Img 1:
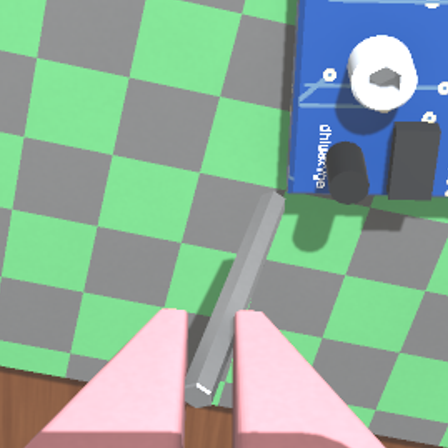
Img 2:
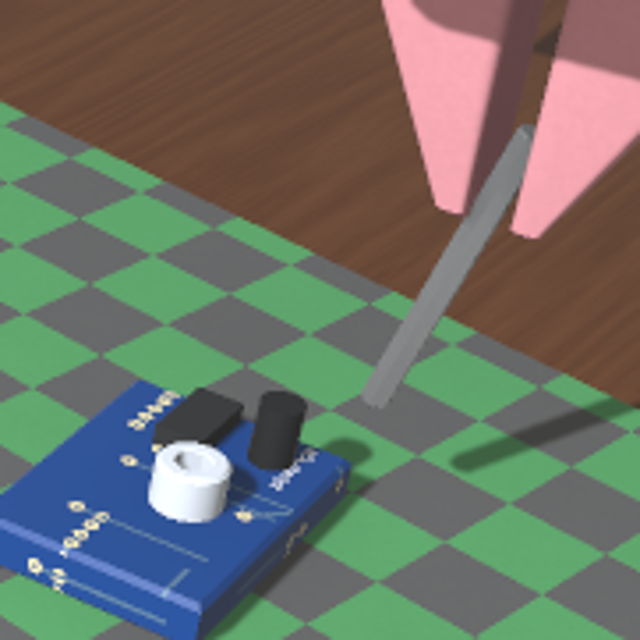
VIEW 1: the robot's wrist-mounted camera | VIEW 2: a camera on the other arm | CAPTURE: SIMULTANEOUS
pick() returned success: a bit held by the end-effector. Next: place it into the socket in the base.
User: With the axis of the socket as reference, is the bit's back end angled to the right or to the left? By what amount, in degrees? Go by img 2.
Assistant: 14° right

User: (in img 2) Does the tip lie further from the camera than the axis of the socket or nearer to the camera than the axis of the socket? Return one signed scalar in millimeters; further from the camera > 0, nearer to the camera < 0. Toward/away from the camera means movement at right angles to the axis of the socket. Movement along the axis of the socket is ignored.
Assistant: +7

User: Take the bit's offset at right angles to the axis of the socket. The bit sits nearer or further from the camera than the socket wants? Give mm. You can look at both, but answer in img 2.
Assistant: Further, 7 mm.

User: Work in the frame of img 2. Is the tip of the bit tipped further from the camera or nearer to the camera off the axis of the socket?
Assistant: further

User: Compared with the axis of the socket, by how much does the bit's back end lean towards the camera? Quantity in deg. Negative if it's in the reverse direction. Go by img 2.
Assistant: +4

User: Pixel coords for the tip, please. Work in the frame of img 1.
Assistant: (273, 201)

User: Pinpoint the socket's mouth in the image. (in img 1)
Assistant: (384, 83)

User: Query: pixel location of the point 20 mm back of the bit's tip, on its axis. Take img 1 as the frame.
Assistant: (227, 318)

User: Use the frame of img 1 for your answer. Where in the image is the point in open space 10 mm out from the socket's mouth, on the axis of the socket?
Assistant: (396, 130)

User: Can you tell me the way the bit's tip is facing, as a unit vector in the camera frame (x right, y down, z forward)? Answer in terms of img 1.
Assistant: [0.26, -0.50, 0.83]

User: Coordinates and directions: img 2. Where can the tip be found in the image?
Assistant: (373, 400)

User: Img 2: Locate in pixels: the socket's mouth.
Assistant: (194, 460)

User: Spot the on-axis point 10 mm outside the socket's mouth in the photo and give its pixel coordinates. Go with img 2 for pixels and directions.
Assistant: (214, 369)

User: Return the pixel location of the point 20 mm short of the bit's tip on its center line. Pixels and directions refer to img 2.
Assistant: (475, 231)

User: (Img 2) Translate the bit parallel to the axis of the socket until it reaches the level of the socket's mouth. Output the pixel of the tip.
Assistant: (359, 453)

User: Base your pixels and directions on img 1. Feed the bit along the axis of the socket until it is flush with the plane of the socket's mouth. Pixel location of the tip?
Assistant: (272, 172)
